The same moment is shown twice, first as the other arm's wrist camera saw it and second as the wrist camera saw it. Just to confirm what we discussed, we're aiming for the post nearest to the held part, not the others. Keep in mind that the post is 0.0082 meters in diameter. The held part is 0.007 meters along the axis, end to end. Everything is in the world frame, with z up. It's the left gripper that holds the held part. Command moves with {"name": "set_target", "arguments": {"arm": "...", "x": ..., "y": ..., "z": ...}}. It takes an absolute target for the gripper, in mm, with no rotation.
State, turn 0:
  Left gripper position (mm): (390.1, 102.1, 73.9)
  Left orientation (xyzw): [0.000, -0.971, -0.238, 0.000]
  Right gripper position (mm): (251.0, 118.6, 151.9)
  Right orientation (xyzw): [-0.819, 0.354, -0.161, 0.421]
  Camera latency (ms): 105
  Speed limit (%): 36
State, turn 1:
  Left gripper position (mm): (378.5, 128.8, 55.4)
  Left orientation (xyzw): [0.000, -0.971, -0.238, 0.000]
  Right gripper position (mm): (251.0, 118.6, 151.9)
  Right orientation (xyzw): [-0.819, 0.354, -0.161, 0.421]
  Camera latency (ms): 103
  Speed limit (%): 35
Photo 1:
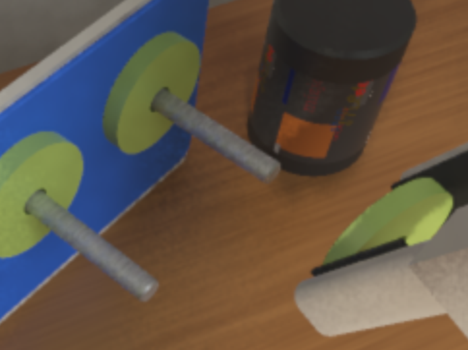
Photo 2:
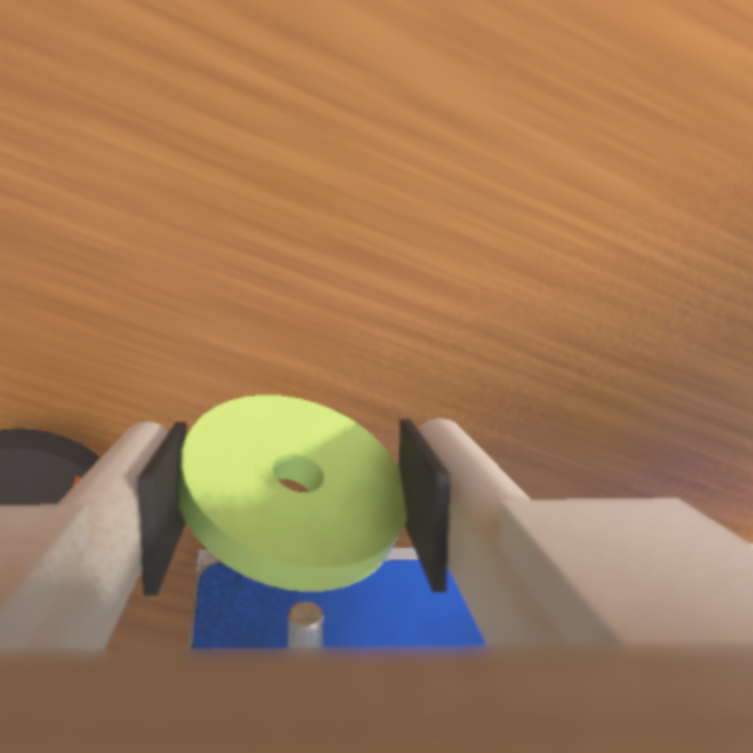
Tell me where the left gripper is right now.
(378.5, 128.8, 55.4)
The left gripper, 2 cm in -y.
{"name": "set_target", "arguments": {"arm": "left", "x": 378.5, "y": 108.8, "z": 55.4}}
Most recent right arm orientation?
[-0.819, 0.354, -0.161, 0.421]
